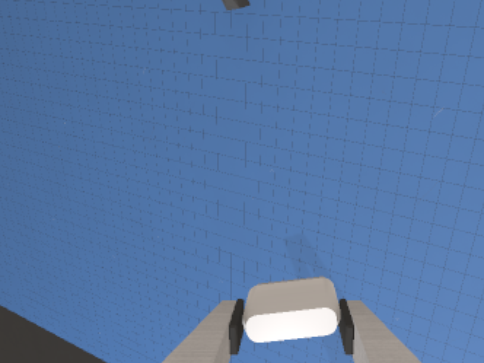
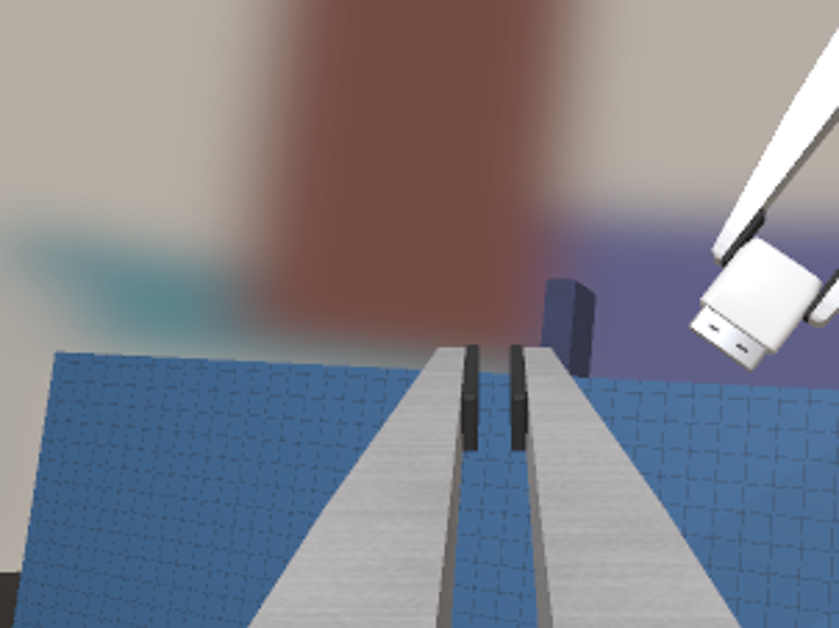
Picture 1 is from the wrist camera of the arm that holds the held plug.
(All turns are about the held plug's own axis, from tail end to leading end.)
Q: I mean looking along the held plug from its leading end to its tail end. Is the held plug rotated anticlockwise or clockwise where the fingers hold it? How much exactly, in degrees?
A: Clockwise, 6.8°
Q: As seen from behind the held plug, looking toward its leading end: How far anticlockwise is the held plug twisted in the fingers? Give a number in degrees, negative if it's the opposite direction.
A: +6.8
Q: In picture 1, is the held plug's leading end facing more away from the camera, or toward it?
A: Away
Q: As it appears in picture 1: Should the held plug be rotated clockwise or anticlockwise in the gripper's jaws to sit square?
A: Clockwise
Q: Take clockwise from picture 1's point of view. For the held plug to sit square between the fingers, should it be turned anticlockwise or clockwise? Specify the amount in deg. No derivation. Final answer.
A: Clockwise, 6.8°
